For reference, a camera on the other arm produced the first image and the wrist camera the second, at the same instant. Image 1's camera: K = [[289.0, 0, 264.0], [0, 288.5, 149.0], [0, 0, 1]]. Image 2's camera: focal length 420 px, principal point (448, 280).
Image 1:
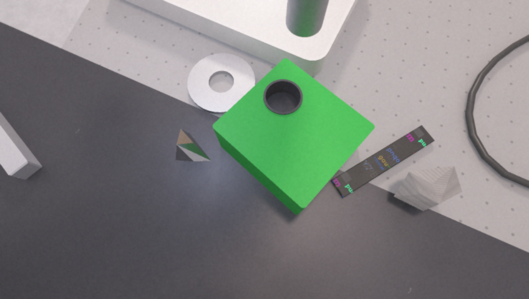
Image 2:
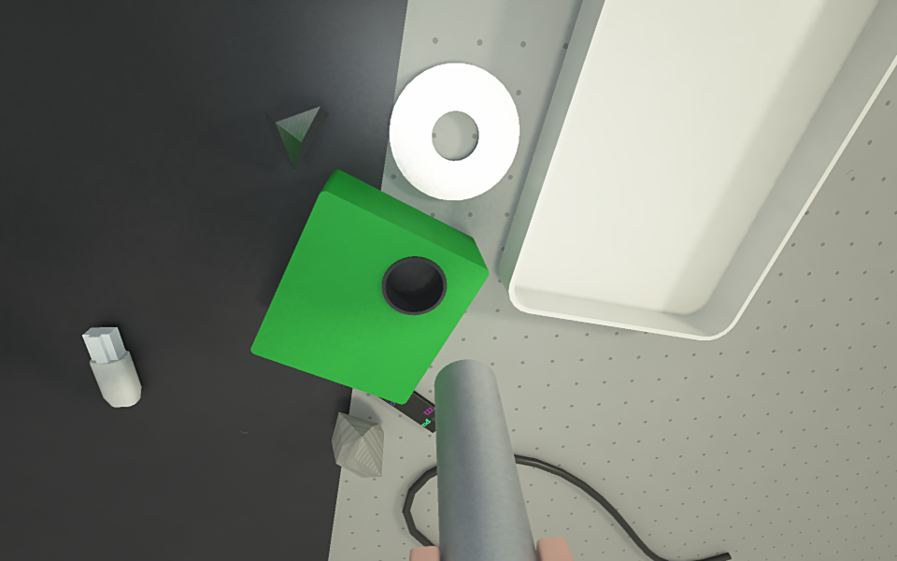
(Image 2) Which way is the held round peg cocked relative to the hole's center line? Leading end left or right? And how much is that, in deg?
Right, 3°

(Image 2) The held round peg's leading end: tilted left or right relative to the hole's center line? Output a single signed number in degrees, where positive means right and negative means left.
+3

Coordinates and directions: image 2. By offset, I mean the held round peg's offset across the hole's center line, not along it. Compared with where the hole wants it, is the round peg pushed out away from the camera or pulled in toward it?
Pushed out

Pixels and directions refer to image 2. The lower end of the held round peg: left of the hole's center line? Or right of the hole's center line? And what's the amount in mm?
Right, 12.4 mm

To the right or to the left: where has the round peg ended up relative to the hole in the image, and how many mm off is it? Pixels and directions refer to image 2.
To the right, 12.4 mm

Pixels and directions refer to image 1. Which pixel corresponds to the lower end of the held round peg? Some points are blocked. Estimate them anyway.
(304, 21)

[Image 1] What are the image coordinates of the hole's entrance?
(283, 96)

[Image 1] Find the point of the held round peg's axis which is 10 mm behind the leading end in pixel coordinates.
(306, 6)

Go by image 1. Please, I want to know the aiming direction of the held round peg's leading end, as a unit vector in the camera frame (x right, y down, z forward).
[0.01, 0.27, 0.96]

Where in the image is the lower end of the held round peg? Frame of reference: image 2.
(465, 384)

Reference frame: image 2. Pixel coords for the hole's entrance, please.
(414, 287)

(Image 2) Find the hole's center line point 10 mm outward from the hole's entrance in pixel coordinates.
(415, 299)

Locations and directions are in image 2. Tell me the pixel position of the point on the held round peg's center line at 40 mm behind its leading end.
(481, 509)

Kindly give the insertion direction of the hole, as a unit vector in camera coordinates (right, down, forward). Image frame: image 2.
[-0.11, -0.45, 0.89]

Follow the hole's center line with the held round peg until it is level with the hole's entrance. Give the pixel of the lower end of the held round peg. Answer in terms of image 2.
(446, 295)

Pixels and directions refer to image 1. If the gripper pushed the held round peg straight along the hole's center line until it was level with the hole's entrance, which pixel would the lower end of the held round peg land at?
(293, 81)
